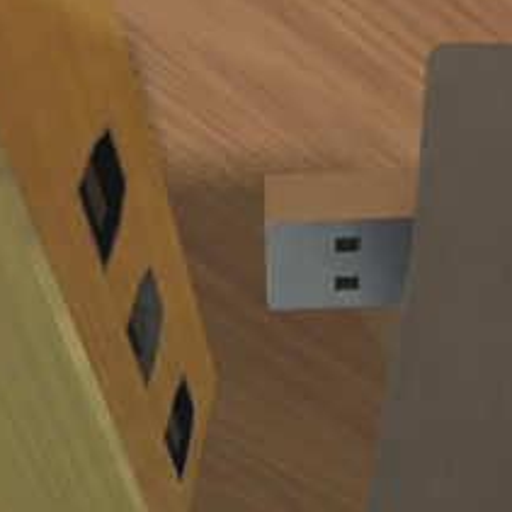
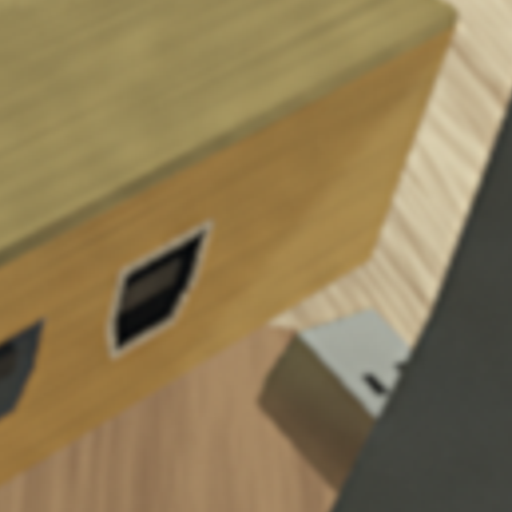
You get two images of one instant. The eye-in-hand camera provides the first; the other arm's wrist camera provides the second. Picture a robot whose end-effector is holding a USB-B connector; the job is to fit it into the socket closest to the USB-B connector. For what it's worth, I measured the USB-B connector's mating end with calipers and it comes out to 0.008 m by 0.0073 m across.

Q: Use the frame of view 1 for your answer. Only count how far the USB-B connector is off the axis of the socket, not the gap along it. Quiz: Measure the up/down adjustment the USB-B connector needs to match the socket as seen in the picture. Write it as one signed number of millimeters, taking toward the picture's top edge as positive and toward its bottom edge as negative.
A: +2.9 mm

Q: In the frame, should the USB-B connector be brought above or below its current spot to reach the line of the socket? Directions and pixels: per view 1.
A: Above

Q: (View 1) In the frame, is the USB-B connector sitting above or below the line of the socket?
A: Below

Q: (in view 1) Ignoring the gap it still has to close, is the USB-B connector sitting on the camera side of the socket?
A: Yes

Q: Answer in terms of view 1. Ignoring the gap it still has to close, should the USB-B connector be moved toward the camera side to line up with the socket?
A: No

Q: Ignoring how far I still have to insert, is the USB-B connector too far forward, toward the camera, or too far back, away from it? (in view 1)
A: It's too far forward.

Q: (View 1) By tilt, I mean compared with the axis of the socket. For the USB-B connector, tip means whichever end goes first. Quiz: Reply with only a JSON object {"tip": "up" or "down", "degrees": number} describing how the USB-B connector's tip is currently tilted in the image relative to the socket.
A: {"tip": "down", "degrees": 3}

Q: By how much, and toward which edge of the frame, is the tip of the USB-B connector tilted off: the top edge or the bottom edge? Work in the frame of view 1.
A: 3° toward the bottom edge

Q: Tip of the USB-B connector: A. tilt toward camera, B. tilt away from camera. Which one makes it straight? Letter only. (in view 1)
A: B
